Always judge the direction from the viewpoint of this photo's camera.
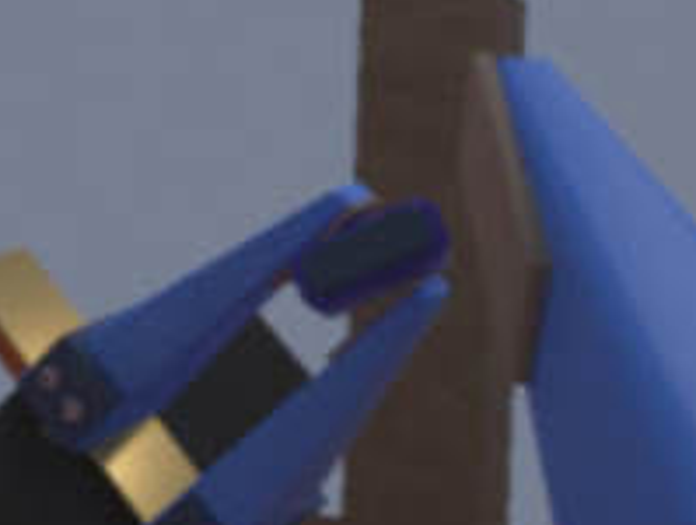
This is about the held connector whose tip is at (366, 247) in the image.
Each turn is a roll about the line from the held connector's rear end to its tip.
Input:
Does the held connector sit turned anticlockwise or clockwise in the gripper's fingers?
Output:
Clockwise
